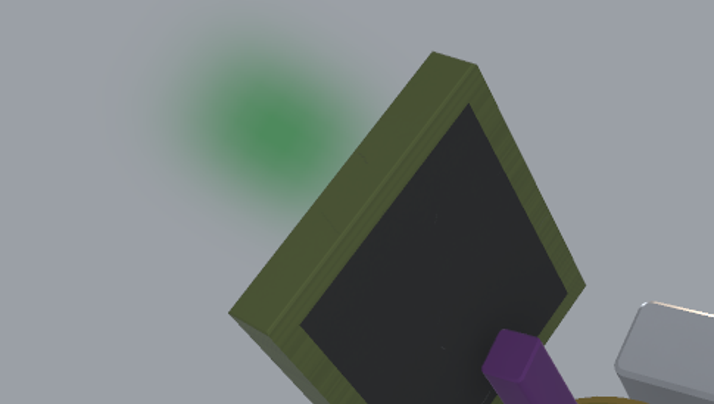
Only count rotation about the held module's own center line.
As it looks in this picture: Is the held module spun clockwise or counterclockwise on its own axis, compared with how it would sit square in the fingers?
clockwise
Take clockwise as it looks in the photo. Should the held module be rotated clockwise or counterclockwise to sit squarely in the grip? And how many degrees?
counterclockwise, 10 degrees
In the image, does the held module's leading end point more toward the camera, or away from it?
toward
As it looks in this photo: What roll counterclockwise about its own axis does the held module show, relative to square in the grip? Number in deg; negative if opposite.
-10
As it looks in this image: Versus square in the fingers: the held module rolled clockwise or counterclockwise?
clockwise
